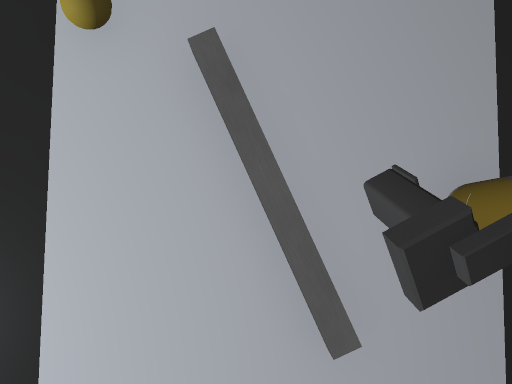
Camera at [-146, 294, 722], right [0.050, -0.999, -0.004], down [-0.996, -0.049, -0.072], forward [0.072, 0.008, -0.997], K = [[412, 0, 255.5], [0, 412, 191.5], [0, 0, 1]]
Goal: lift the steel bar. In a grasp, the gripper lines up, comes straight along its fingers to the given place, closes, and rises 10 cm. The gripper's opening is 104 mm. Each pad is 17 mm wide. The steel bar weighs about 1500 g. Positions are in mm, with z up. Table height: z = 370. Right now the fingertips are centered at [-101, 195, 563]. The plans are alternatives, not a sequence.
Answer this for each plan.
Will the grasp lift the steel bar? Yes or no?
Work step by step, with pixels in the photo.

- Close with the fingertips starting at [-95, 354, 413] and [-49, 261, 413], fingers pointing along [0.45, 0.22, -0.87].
Open fingertips: [181, 151] and [307, 98]
Their height above the table: 43 mm
Way in: clear.
Between the pads: nothing. They close 12 mm short of it.
Answer: No

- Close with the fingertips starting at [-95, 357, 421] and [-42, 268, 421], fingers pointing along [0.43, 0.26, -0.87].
Open fingertips: [175, 149] and [298, 84]
Their height above the table: 51 mm
Way in: clear.
Between the pads: nothing. They close 21 mm short of it.
Answer: No
